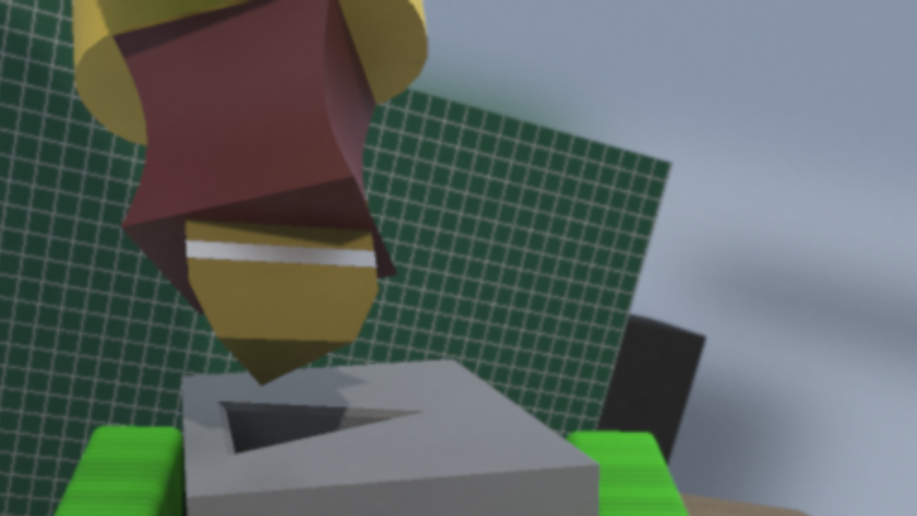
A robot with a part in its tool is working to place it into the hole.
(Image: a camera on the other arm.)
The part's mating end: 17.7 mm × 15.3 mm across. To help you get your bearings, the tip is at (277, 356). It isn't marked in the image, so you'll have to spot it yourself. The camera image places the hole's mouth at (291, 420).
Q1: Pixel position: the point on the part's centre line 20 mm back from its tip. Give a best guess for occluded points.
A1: (261, 170)

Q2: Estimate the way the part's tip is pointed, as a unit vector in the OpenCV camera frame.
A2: [0.11, 0.95, -0.30]

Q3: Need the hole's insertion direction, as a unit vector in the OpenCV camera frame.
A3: [0.03, 0.96, 0.27]

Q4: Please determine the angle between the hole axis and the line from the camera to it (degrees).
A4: 76.9

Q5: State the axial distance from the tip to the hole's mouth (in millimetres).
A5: 8.1

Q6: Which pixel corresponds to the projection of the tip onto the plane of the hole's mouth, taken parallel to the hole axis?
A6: (282, 439)

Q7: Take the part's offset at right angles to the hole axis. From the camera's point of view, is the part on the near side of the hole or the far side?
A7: The near side.

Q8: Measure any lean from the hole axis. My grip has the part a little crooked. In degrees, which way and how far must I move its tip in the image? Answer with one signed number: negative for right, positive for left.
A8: 1.9°

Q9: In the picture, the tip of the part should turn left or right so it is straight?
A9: left

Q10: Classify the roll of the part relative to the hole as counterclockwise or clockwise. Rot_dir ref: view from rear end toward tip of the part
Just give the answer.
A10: clockwise

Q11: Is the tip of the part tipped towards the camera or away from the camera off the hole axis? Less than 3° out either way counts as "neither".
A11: towards
